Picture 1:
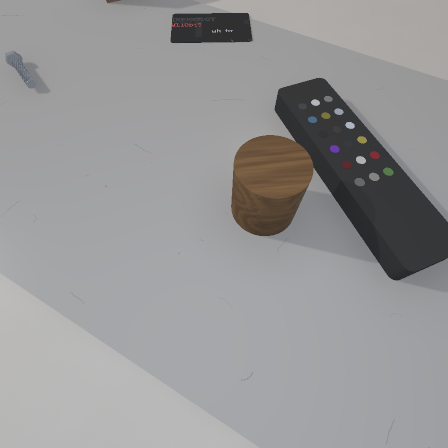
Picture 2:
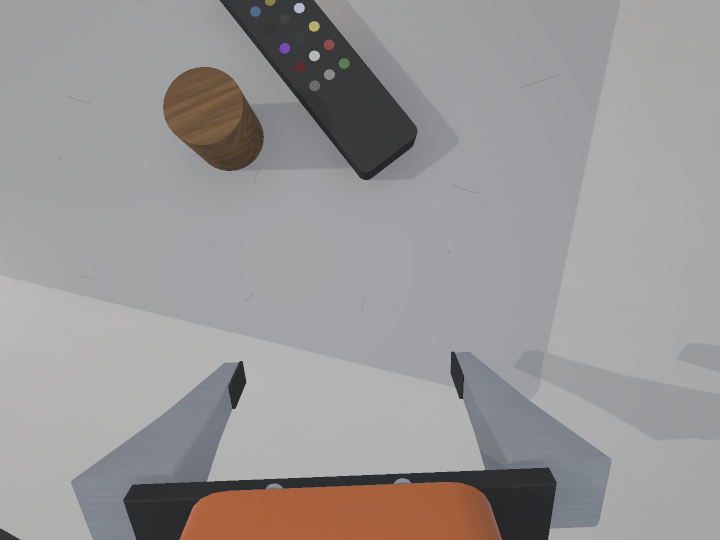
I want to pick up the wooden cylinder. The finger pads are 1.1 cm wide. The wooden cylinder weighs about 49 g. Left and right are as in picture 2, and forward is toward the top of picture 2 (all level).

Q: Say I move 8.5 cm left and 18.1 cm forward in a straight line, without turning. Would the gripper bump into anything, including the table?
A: No
